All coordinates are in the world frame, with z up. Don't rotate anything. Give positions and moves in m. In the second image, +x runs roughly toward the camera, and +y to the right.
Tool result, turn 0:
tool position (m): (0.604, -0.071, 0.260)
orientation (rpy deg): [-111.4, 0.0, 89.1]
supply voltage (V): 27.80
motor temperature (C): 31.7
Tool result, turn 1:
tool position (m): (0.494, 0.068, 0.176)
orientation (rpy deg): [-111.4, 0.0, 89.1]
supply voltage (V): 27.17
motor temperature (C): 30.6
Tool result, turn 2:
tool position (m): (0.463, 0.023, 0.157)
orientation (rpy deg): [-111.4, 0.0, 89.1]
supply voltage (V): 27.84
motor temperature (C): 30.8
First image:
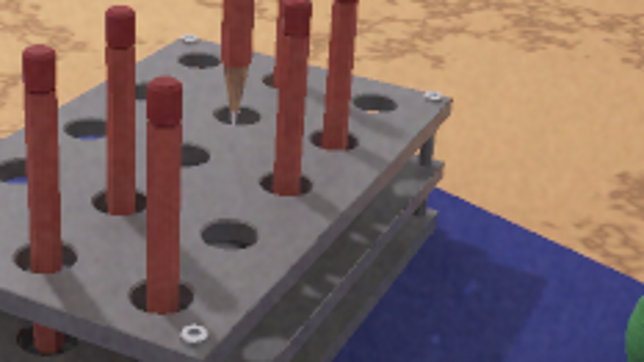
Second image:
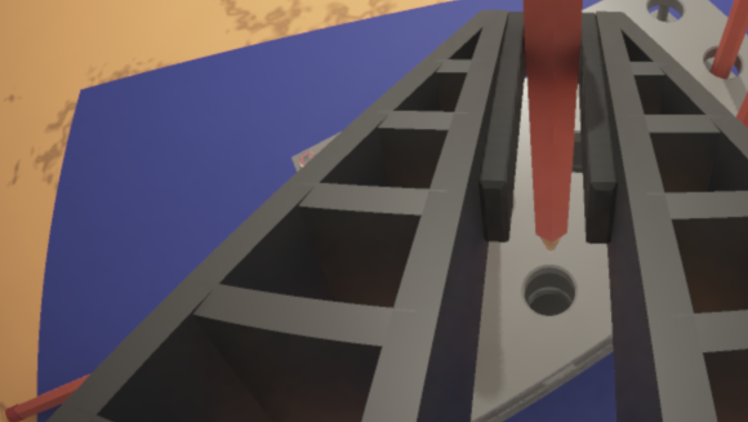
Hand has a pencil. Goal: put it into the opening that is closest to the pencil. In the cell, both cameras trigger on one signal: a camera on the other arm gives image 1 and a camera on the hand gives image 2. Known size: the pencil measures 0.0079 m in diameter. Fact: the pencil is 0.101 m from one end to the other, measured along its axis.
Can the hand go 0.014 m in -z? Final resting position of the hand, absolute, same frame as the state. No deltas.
(0.463, 0.023, 0.143)
